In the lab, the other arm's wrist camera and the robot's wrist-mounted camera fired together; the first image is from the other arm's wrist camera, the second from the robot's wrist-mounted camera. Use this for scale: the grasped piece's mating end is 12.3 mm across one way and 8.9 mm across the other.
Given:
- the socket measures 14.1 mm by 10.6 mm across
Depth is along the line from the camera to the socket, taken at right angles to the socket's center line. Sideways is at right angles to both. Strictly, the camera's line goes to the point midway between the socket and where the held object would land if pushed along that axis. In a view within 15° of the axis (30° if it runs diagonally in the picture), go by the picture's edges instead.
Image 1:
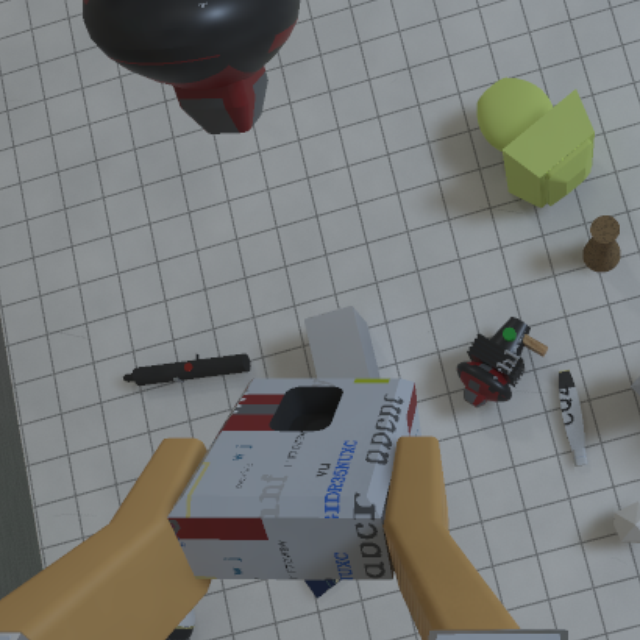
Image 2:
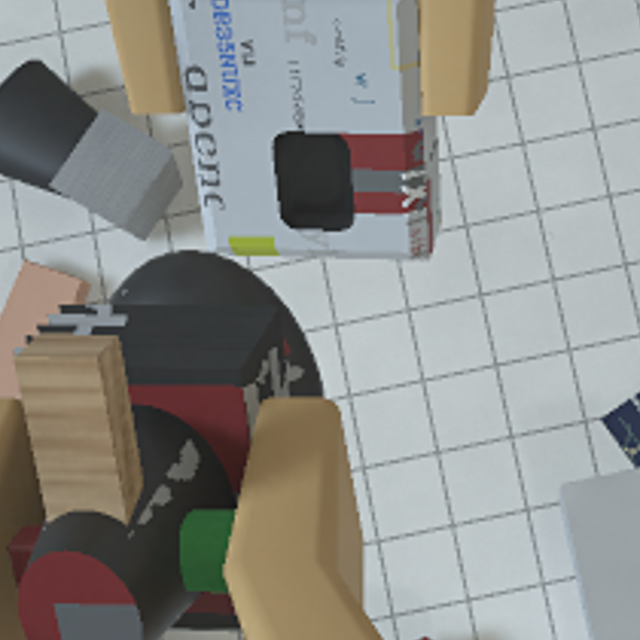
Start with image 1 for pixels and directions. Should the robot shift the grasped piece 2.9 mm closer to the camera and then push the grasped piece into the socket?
No. Tilt the grasped piece's rear end 3 degrees right and 5 degrees farther from the camera, pivoting on its tip. Then make that move, and guide it straight in.

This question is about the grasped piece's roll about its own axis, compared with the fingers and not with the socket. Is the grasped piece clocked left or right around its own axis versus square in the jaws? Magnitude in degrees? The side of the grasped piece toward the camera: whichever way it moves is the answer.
0 degrees
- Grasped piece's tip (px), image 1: [235, 123]
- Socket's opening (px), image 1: [307, 407]
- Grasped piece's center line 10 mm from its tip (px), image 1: [209, 38]
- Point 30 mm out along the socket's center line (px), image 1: [265, 238]
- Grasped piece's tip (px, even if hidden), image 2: [242, 360]
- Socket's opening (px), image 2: [314, 182]
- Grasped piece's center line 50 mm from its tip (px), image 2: [82, 616]
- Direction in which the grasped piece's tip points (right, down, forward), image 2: [0.06, -0.48, 0.87]
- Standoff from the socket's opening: 45.0 mm
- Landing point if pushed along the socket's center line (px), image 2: [325, 201]
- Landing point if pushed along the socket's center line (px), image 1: [304, 399]

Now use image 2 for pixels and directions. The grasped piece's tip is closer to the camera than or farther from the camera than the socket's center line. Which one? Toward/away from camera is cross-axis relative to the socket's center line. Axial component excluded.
Farther

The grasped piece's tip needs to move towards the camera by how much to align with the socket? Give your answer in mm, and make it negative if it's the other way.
+1.6
